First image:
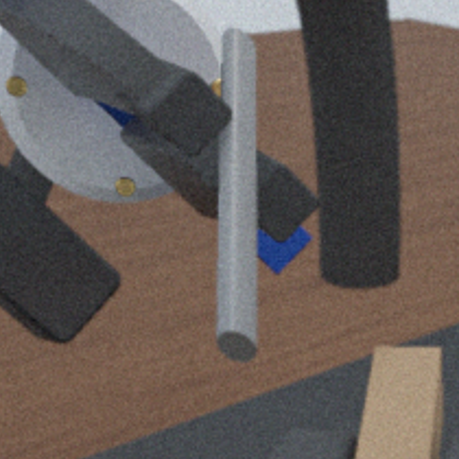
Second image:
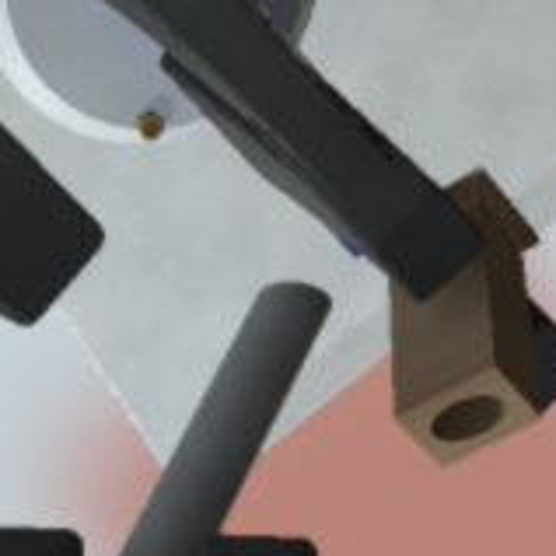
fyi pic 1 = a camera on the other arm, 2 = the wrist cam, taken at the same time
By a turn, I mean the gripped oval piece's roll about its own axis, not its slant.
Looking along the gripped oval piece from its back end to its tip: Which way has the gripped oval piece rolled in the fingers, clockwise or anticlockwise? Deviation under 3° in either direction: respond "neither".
anticlockwise
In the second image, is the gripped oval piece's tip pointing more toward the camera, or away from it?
away
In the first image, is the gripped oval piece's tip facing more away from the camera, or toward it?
toward
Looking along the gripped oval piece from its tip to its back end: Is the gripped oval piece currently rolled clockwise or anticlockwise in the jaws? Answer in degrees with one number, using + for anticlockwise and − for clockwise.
-27
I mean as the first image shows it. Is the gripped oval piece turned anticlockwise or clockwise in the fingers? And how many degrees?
27° clockwise
